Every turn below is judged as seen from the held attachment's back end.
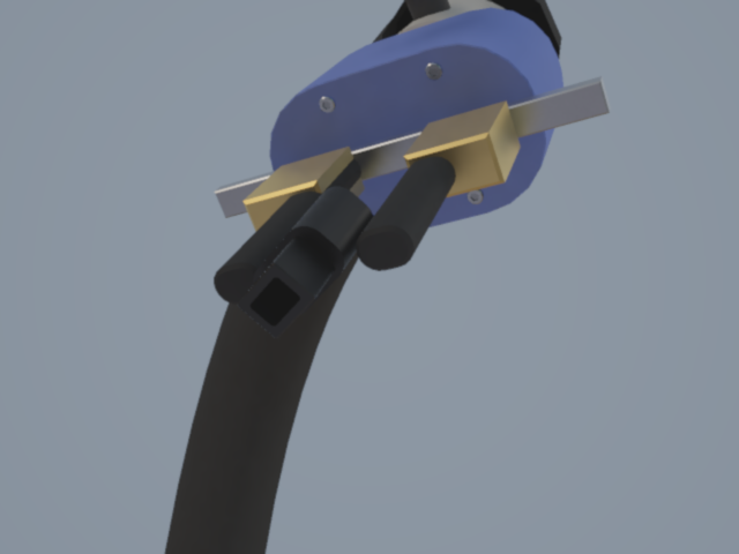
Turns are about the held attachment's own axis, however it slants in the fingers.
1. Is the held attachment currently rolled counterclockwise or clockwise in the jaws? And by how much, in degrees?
clockwise, 31 degrees
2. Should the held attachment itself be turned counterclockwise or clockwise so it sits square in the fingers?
counterclockwise
